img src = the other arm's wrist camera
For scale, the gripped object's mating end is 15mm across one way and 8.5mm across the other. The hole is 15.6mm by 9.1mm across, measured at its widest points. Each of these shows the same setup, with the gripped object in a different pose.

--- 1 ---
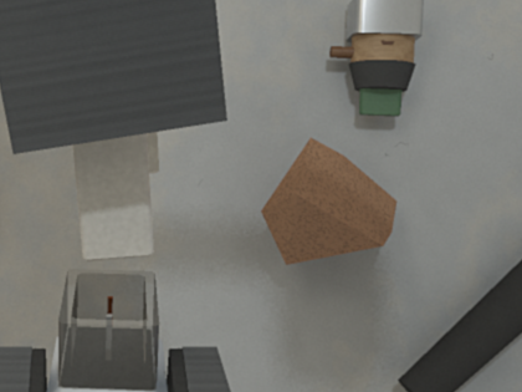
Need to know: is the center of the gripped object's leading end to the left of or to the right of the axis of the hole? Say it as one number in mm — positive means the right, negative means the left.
0.6
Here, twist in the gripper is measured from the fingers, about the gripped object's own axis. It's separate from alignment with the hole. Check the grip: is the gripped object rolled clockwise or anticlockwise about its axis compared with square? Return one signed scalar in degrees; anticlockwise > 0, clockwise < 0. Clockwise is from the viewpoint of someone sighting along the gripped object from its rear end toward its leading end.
-0.2
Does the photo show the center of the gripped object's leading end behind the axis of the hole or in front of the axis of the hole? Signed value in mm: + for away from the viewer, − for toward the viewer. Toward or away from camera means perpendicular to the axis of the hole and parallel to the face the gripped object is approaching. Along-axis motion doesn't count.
1.4
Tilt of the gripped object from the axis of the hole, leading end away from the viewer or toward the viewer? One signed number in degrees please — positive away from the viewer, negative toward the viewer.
3.7
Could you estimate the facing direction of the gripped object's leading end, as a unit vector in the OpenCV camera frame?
[0.08, 0.92, 0.37]
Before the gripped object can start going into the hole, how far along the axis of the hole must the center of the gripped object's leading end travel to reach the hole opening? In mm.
7.5 mm

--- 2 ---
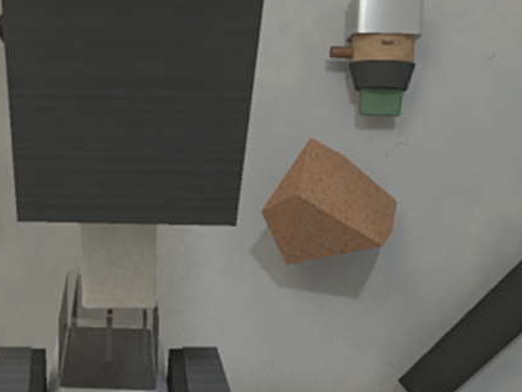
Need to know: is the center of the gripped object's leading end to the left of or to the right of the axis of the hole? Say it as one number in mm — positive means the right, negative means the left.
1.2
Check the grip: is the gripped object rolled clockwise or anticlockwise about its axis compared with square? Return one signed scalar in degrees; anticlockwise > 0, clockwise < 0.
0.5
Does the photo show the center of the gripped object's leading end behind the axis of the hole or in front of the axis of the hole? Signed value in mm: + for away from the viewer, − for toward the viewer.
-4.8
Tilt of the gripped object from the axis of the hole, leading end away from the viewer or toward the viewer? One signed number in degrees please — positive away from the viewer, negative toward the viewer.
-1.4
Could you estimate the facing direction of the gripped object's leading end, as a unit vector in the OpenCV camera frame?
[0.02, 0.96, 0.29]
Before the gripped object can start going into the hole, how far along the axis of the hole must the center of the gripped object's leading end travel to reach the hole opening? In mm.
3.0 mm

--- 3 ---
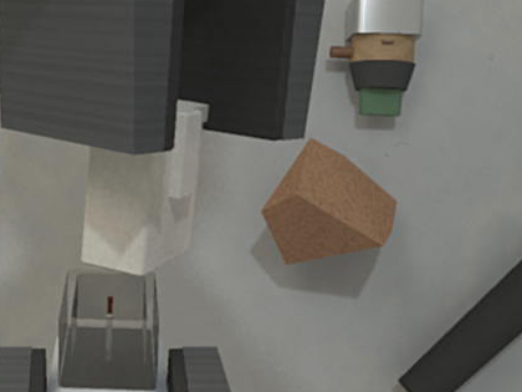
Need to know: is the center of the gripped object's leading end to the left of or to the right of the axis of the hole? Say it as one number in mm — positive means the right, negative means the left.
3.3
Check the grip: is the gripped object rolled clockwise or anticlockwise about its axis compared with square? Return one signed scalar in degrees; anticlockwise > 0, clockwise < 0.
20.0
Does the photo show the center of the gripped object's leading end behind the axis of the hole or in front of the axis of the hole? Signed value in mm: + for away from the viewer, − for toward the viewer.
-0.1
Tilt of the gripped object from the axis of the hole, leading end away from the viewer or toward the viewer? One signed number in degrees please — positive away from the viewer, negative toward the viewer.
-2.2
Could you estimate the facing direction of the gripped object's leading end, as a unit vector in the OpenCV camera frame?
[-0.07, 0.96, 0.28]
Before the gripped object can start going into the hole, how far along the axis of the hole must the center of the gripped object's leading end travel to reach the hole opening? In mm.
5.4 mm

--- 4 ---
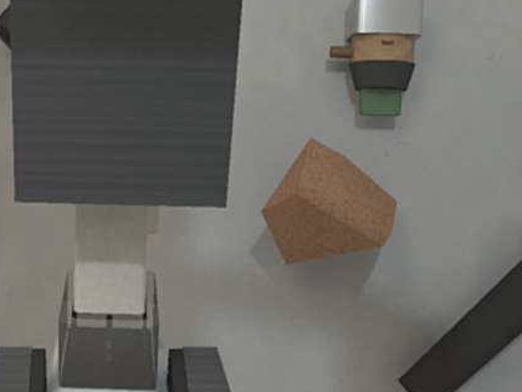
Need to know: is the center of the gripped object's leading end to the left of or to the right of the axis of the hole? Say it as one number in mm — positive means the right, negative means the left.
0.0
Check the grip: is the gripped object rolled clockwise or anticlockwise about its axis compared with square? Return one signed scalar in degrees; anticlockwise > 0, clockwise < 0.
0.0
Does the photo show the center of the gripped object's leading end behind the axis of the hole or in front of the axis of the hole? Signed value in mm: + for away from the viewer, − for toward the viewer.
0.0
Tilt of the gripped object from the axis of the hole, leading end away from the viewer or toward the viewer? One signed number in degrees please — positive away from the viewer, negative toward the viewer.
0.0
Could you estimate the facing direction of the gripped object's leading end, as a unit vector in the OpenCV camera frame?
[-0.01, 0.95, 0.32]
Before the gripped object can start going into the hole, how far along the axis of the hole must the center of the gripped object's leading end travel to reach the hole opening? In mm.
0.4 mm
